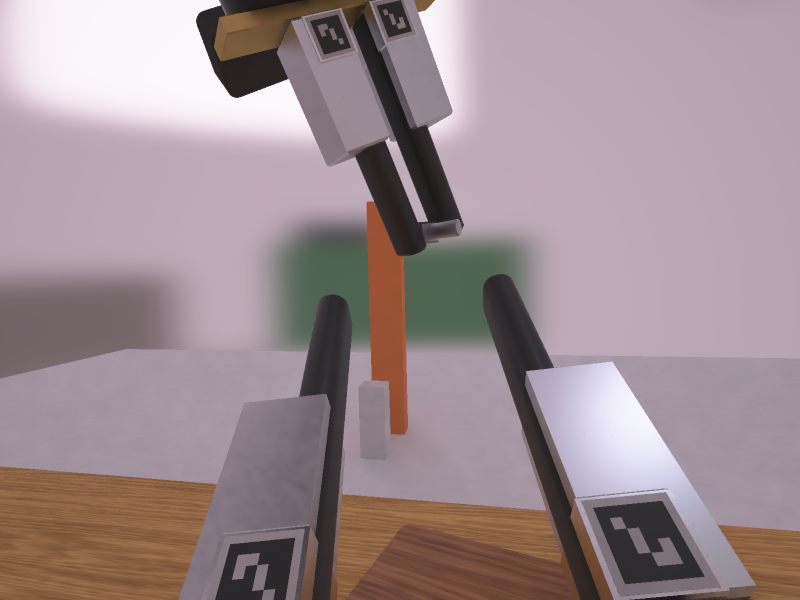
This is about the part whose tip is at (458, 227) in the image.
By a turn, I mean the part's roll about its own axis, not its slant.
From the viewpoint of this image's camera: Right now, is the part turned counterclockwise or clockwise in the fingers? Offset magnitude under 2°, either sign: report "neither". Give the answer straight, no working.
Clockwise
